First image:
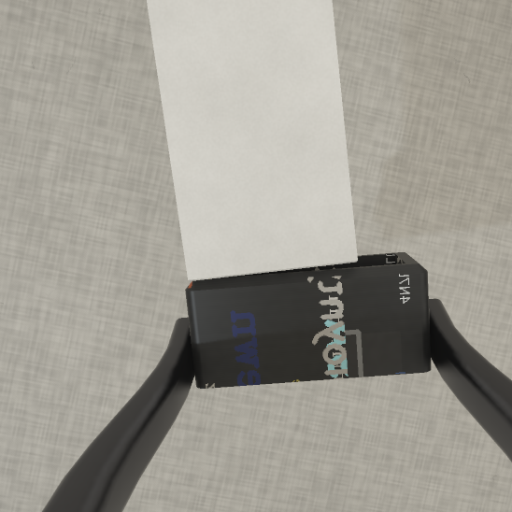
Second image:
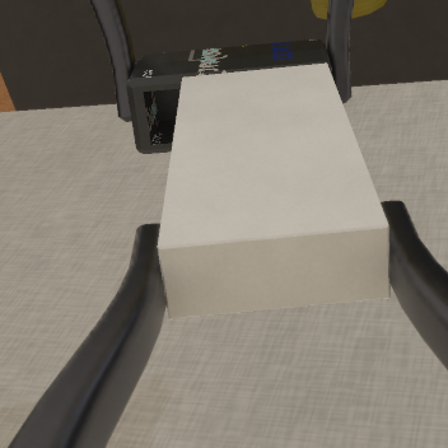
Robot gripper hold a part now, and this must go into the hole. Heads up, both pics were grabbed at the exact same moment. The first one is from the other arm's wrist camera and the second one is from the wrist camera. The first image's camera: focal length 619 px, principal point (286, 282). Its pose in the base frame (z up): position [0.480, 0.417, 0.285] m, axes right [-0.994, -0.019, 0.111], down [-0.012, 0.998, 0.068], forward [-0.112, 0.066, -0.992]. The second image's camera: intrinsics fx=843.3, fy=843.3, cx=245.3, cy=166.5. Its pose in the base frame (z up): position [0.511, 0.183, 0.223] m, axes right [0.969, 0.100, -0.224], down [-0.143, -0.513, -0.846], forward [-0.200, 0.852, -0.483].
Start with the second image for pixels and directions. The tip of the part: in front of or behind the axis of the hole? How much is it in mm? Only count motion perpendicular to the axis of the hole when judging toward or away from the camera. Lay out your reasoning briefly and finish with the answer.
The second image: tip at (256, 95), hole at (219, 112)
The first image: tip at (273, 267), hole at (318, 264)
Let g be the gap along the axis, d the offset away from the second image's camera, and s the offset to the right in the second image
s ≈ 11.7 mm
In the second image it looks -7.1 mm out along the axis: 0.34 g + 0.94 d - 0.06 s = -7.1
In the first image it looks 0.2 mm out along the axis: 0.99 g + 0.16 d + 0.02 s = 0.2
Solving: g = 1.1 mm, d = -7.2 mm
=> In front, 7.2 mm
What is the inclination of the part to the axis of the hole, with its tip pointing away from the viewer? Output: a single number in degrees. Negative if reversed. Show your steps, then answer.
Tip at (256, 95)
50 mm back along its center line: (263, 157)
If it were straight, that would be at (256, 155)
The difference has a component of 1.7 px away from the viewer
At about 3.49 px/mm, that's 1.7 / 3.49 = 0.5 mm
Its rear end leans asin(0.5 / 50) = 1° that way, so its tip points toward the viewer
=> -1
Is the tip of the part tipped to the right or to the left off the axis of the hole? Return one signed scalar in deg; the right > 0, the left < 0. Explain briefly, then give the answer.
Tip at (256, 95)
50 mm back along its center line: (263, 157)
If it were straight, that would be at (256, 155)
The difference has a component of 7.5 px to the right
At about 3.77 px/mm, that's 7.5 / 3.77 = 2.0 mm
Its rear end leans asin(2.0 / 50) = 2° that way, so its tip points to the left
=> -2
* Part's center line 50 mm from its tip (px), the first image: (251, 83)
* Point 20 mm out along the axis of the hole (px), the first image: (313, 195)
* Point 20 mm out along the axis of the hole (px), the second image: (216, 134)
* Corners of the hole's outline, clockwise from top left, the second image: (143, 91), (289, 79), (293, 132), (151, 144)
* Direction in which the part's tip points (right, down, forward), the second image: [-0.02, -0.41, 0.91]
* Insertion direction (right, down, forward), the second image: [0.02, -0.39, 0.92]
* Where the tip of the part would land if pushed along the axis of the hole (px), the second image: (256, 94)
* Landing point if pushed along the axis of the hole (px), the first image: (274, 271)
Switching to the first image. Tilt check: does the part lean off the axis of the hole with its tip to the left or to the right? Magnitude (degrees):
Right, 2 degrees
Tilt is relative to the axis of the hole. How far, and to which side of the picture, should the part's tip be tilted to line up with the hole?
2° to the left
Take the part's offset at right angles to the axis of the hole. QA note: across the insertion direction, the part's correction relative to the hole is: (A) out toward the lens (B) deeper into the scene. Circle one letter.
B
